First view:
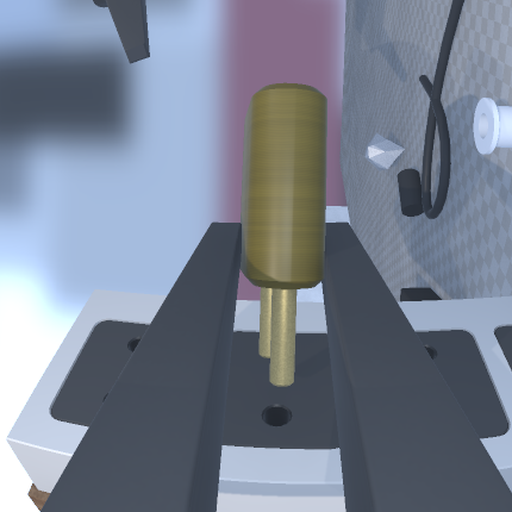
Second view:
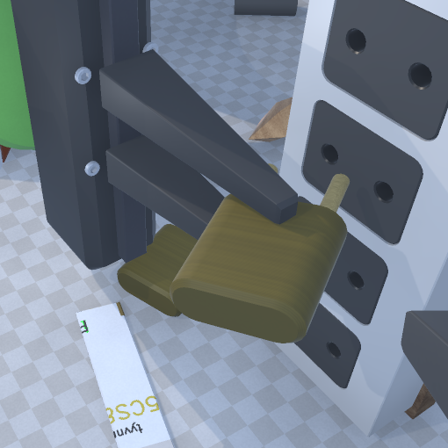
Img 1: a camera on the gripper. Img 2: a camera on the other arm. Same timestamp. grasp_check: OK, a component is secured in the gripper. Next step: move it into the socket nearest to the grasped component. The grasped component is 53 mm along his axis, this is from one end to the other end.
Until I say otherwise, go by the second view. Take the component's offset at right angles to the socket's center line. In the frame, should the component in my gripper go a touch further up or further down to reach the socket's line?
down
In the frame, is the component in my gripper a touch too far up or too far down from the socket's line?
up
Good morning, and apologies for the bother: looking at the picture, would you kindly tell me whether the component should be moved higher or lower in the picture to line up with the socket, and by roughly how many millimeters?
Lower, by 6 mm
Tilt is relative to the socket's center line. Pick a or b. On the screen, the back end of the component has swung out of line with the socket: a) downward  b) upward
a
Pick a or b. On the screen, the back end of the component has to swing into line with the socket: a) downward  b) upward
b
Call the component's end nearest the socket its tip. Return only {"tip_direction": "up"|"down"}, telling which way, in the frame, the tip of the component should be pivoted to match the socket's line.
{"tip_direction": "down"}
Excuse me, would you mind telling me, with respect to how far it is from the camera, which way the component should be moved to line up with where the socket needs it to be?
Nearer the camera
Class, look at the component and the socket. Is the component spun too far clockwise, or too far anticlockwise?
anticlockwise
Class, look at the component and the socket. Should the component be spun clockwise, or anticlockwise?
clockwise
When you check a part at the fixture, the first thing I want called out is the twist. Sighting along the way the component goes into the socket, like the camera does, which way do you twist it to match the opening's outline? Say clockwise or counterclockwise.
clockwise
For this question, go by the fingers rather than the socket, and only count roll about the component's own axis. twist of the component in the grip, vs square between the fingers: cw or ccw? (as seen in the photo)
ccw
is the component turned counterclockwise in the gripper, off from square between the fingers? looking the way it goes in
yes
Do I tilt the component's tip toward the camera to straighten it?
Yes.
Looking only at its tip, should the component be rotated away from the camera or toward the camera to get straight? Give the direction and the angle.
Toward the camera, 18°
